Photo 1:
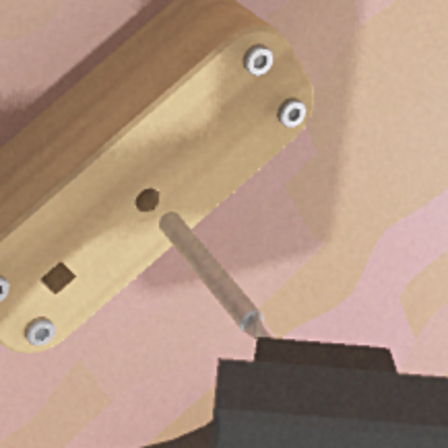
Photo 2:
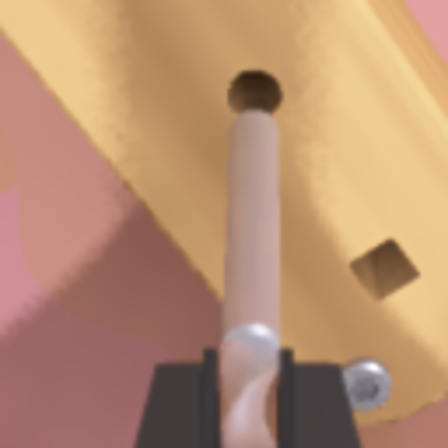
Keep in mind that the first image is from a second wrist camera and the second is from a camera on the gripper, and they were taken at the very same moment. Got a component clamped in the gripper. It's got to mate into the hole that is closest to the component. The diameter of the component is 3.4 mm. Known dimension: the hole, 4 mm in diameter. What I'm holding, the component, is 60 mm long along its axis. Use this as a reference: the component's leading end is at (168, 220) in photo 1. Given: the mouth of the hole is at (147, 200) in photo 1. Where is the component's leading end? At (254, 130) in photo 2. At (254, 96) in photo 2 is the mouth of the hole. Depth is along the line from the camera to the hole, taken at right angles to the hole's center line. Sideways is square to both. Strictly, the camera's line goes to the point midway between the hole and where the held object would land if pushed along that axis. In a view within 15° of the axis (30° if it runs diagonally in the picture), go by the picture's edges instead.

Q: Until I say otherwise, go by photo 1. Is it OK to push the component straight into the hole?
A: Not yet. Tilt the component's tail end 3 deg right and 2 deg farther from the camera, pivoting on its leading end. Then push it straight in.
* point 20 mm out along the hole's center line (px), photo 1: (212, 268)
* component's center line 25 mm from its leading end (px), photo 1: (245, 314)
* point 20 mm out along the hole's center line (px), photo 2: (253, 223)
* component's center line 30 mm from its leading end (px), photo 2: (250, 383)
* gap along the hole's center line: 6 mm
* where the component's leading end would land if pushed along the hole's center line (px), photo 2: (254, 93)
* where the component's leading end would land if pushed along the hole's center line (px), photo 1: (149, 200)
